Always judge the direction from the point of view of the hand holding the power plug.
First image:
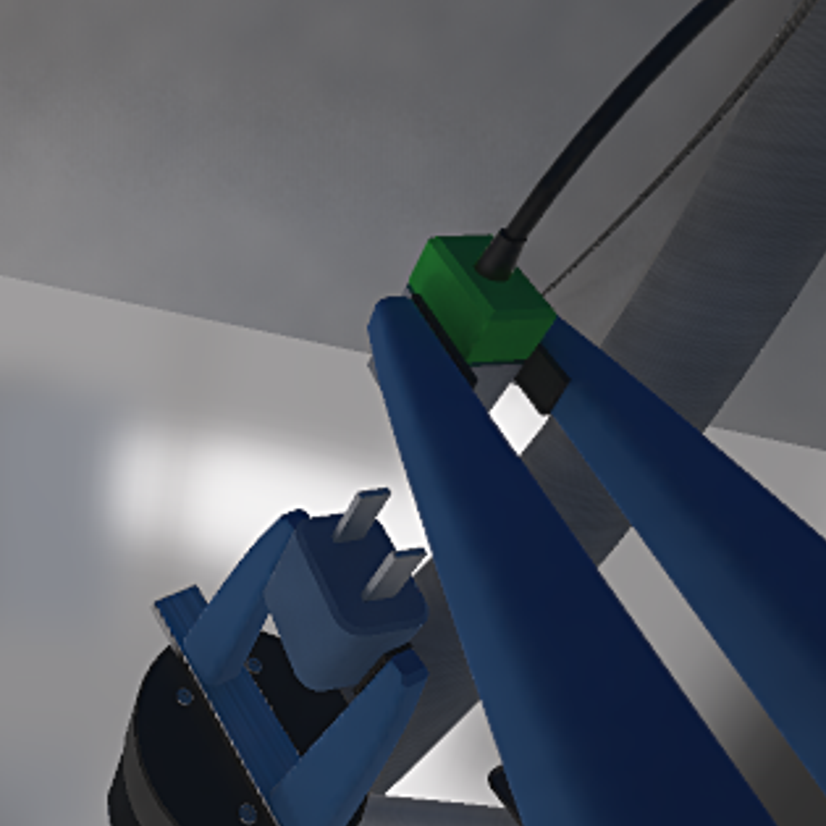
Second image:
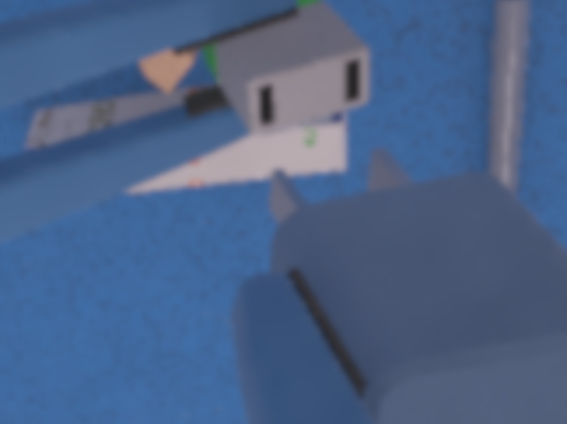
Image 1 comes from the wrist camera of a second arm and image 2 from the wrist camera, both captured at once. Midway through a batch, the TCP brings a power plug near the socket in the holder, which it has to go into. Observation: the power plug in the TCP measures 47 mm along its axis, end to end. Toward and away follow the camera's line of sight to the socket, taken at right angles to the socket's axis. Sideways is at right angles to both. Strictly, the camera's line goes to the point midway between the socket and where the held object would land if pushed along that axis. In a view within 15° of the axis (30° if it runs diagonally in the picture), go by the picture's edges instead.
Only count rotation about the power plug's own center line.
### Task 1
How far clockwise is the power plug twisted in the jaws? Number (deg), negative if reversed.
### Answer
-13

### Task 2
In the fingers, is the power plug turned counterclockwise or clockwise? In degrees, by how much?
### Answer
Counterclockwise, 13°
